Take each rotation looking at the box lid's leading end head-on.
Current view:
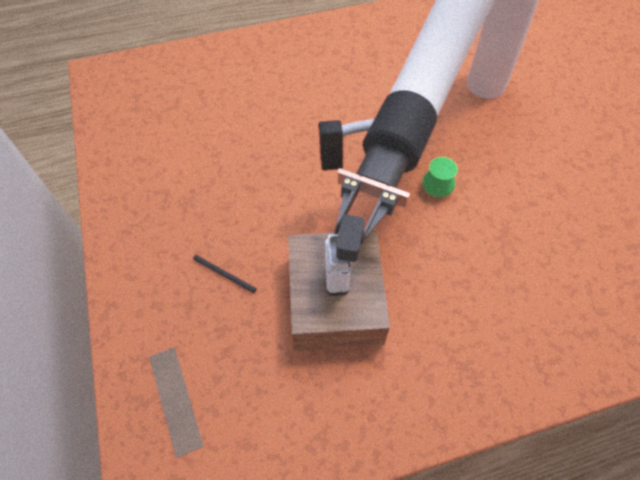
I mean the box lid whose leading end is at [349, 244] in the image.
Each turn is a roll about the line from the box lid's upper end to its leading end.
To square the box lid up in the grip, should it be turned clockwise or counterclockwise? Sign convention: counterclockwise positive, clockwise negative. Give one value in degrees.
12
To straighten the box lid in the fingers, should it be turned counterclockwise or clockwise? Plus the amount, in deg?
12 deg counterclockwise
